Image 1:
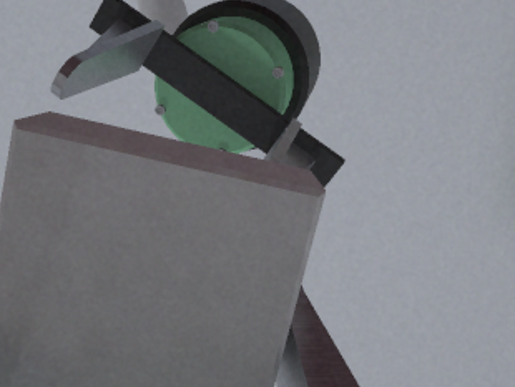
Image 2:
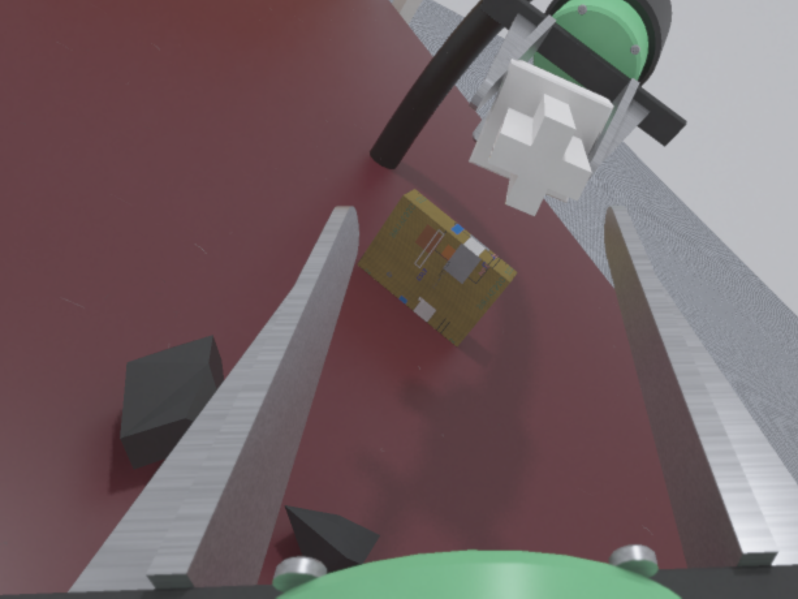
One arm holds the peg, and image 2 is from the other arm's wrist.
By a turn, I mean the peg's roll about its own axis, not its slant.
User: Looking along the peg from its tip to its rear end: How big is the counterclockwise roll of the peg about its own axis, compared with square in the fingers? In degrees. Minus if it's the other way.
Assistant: +12
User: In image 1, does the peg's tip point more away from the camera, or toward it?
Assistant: away
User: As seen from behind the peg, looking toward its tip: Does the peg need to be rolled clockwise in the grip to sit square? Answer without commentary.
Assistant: no
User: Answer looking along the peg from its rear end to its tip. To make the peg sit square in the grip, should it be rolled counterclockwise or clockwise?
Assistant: counterclockwise
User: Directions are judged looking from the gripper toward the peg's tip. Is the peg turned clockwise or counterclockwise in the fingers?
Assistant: clockwise
